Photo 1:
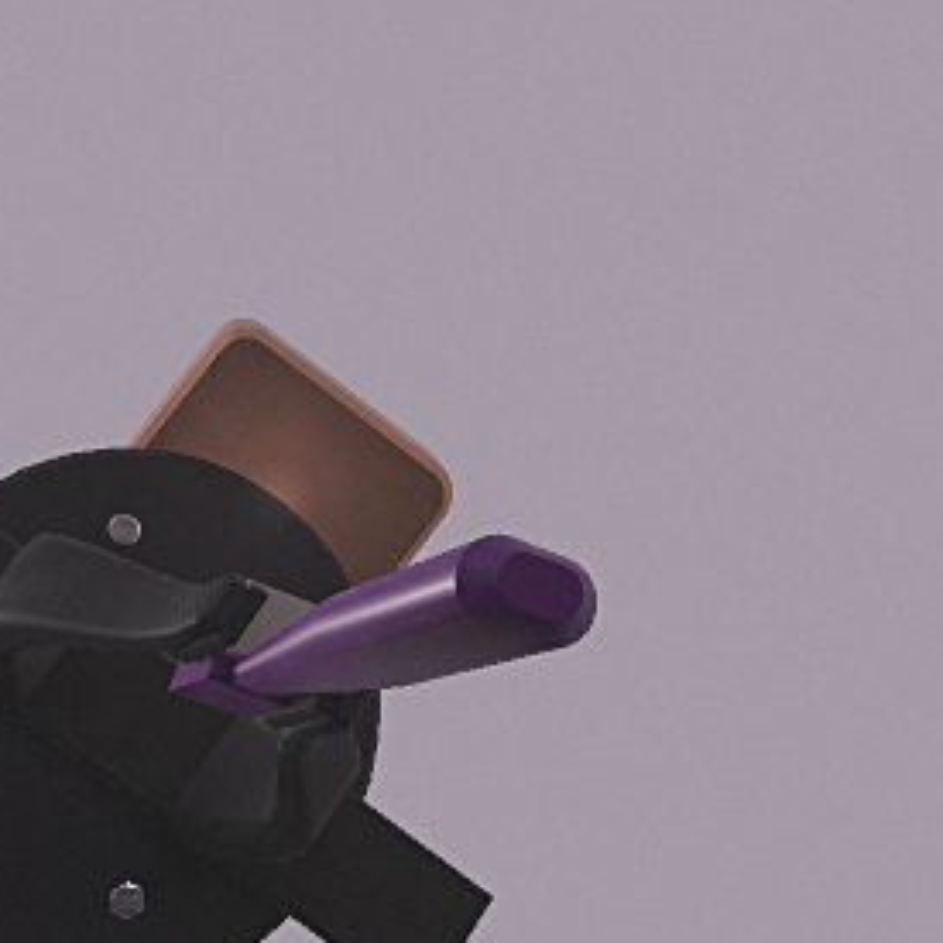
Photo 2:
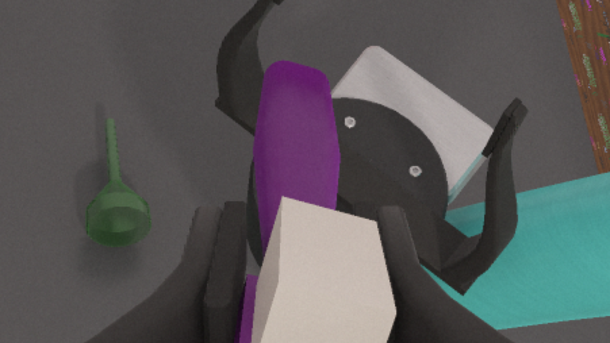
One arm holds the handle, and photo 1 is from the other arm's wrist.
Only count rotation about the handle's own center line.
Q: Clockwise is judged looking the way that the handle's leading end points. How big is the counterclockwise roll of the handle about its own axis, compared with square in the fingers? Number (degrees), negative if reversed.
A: -16

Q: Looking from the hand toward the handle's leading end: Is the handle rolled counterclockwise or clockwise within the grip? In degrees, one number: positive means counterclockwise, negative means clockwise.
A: -16
